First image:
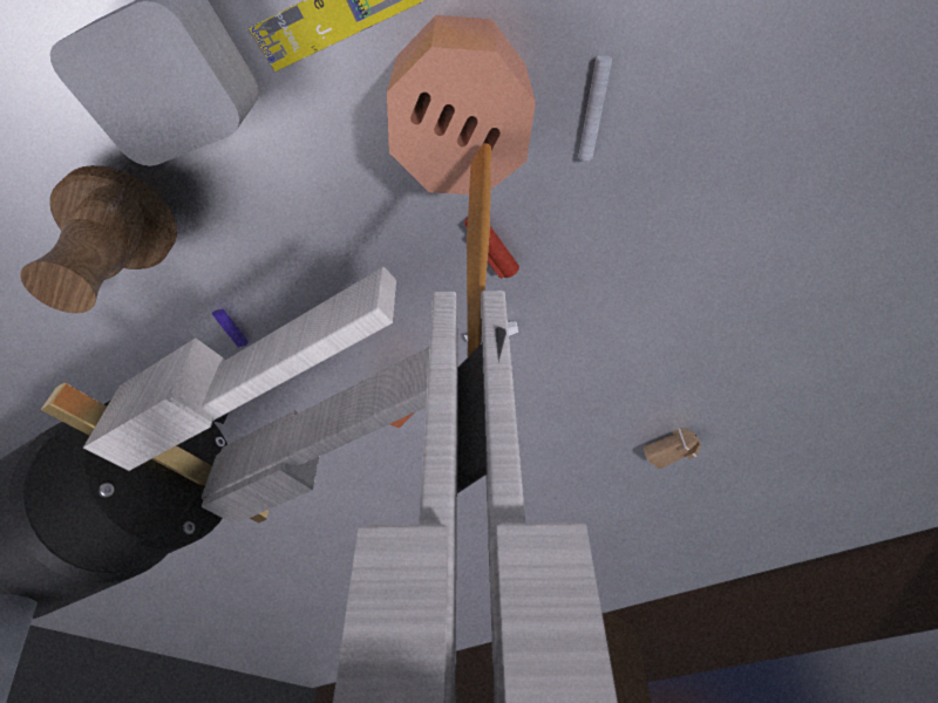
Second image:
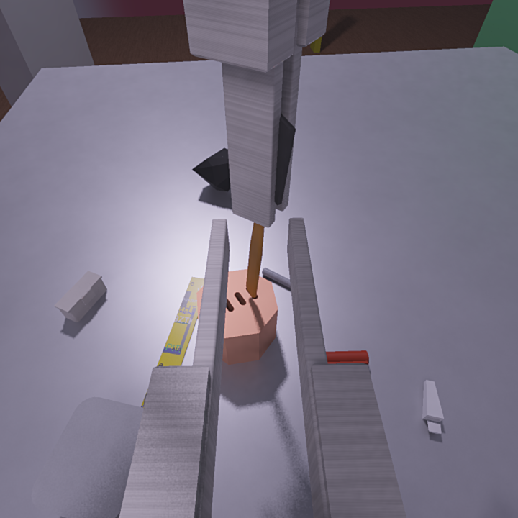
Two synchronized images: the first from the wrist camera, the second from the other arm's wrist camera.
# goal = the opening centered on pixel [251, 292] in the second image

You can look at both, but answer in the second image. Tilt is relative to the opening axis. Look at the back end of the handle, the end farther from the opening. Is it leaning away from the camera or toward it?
Toward it
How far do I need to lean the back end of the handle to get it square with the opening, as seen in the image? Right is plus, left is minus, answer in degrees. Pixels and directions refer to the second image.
-4°
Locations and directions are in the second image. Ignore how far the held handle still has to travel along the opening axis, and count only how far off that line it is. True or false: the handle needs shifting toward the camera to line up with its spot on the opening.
False
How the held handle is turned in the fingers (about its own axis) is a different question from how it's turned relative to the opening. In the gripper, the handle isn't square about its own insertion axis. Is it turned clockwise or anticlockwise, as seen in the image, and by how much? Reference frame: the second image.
clockwise, 31°
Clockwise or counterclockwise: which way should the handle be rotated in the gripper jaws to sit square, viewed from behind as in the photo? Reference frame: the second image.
Counterclockwise
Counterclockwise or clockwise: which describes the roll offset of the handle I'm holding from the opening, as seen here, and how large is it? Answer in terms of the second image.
Clockwise, 4°.
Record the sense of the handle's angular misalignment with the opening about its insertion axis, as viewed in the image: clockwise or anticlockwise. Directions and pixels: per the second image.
clockwise
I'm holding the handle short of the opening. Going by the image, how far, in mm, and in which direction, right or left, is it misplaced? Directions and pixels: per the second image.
0.9 mm, left
